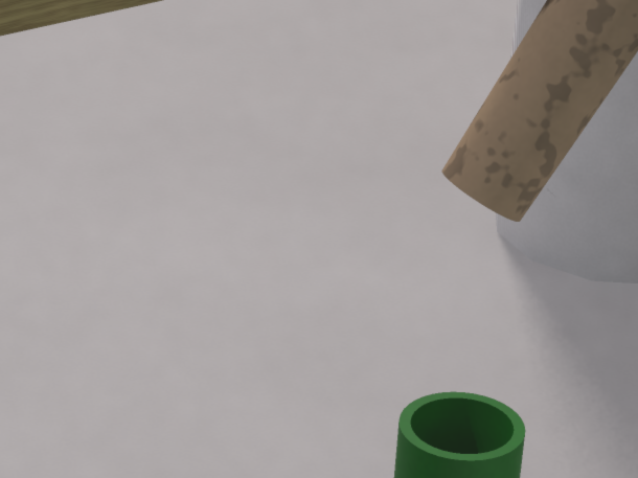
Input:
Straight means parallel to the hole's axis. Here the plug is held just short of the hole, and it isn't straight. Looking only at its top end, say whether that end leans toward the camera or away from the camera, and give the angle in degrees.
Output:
Away from the camera, 18°
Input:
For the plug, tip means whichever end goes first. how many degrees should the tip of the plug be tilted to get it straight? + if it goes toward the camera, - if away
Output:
-18°
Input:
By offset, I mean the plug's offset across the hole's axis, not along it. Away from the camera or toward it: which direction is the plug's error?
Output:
Toward the camera.
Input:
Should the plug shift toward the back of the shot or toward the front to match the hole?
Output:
Toward the back
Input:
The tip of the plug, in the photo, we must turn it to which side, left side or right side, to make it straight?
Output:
right
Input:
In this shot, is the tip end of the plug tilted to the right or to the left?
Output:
It's tilted to the left.
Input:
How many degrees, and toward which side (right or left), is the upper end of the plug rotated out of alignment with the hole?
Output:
27° to the right
